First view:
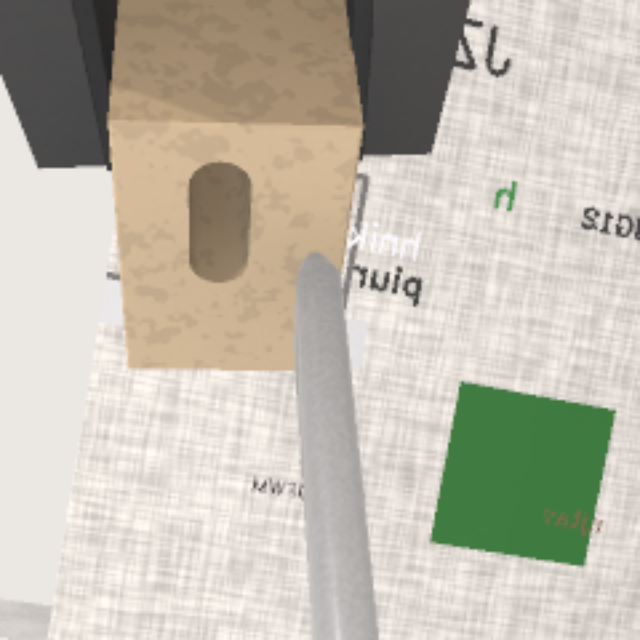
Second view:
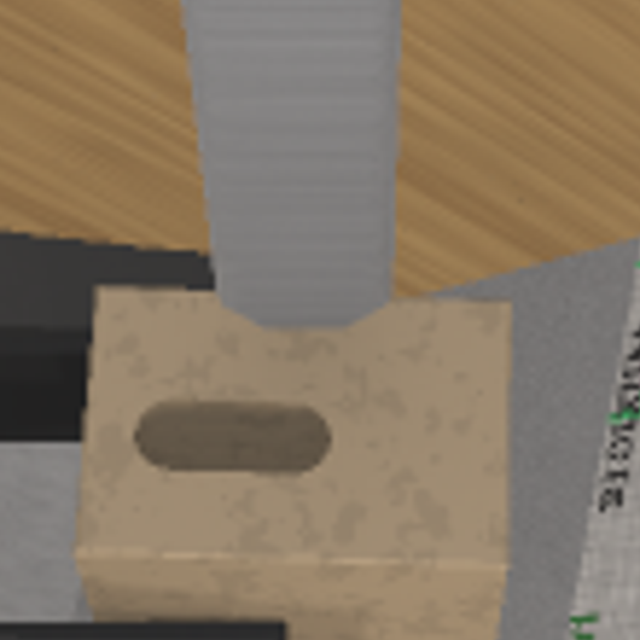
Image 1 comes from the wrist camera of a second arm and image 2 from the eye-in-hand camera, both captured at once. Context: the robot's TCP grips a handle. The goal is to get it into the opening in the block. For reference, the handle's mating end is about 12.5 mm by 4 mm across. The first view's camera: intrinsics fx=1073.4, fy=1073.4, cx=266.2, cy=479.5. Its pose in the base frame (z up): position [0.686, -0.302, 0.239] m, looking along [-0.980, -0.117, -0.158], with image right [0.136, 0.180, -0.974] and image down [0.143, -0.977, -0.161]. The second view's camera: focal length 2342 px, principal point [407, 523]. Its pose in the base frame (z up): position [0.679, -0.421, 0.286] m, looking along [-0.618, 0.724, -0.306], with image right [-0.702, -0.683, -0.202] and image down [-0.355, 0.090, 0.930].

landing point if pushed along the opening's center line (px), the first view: [312, 267]
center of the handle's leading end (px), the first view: [314, 283]

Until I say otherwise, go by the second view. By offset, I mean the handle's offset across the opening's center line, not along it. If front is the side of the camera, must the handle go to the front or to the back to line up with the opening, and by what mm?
To the front, 8.2 mm.

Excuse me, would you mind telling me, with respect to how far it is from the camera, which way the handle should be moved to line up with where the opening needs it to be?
Nearer the camera
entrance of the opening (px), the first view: [219, 225]
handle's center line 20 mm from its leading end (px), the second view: [299, 170]
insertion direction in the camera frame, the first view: [-0.03, -0.81, 0.58]
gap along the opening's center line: 2.2 mm

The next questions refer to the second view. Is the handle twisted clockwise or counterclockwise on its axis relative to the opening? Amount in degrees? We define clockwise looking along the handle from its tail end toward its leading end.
3 deg counterclockwise

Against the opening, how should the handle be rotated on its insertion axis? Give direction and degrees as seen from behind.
Clockwise 3°
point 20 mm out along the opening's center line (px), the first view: [221, 395]
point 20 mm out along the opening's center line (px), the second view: [217, 307]
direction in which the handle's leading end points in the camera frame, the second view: [-0.02, 0.38, 0.93]
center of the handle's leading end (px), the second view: [305, 313]
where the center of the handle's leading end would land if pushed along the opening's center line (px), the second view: [306, 327]
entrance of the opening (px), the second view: [232, 436]

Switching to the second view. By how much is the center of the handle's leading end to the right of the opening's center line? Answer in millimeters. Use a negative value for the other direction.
5.9

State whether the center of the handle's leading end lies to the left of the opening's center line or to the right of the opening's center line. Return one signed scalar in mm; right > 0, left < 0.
5.9
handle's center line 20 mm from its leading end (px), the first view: [328, 454]
